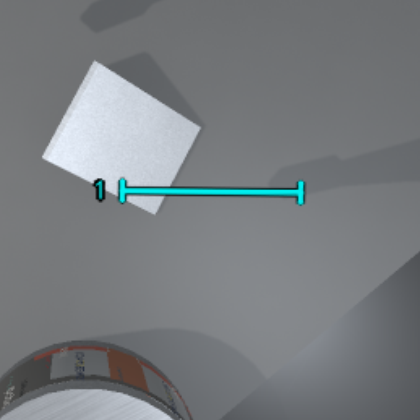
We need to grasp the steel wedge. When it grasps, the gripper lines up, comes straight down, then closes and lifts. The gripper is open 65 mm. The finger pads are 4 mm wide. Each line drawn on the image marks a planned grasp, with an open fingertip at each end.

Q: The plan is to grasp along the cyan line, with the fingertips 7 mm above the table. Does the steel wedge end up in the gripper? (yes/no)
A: no
